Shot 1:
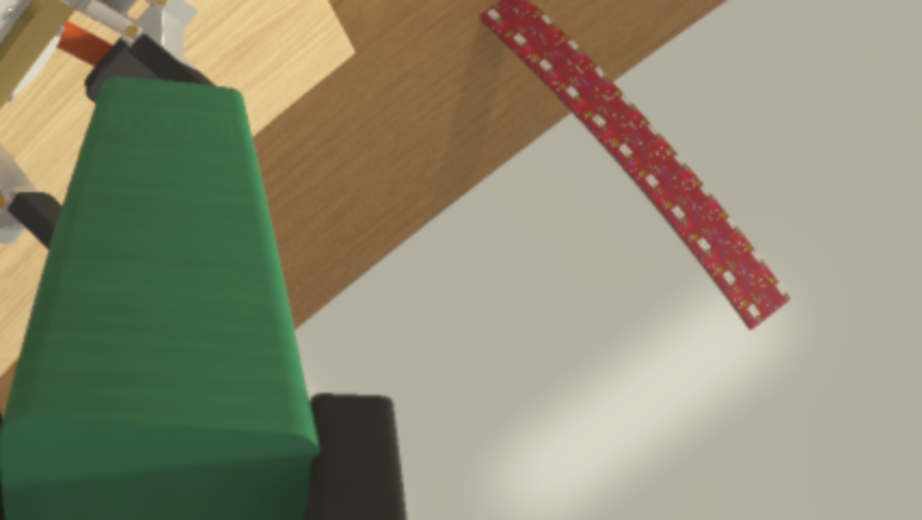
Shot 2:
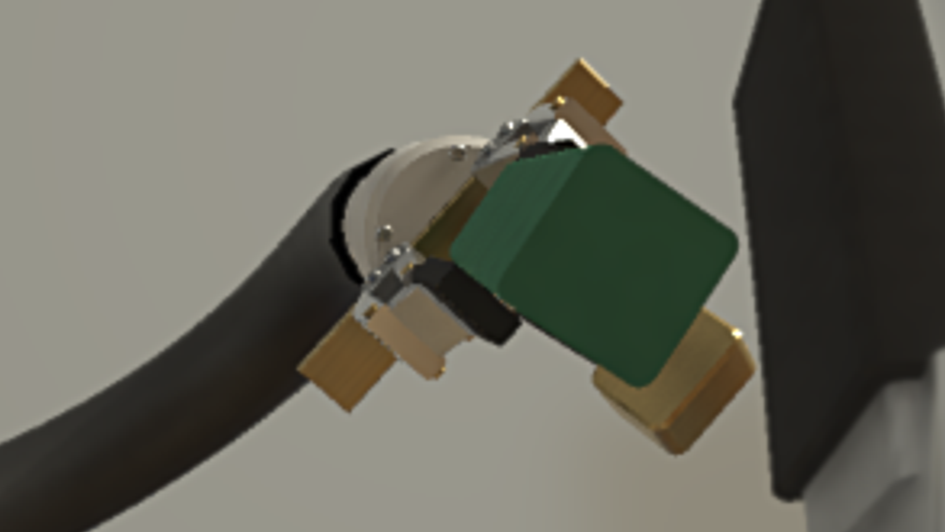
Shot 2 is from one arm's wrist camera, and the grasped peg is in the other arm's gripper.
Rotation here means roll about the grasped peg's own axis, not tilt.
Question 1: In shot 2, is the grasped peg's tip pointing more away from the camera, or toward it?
toward

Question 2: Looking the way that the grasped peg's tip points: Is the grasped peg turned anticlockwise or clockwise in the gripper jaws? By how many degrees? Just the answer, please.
clockwise, 8°
